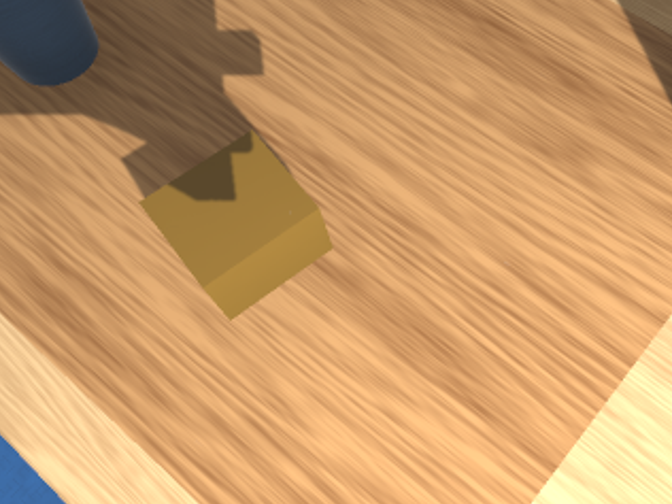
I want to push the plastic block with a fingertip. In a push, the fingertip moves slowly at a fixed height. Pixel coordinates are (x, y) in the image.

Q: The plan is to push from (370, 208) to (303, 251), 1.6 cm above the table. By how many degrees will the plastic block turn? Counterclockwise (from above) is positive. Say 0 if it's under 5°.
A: -35
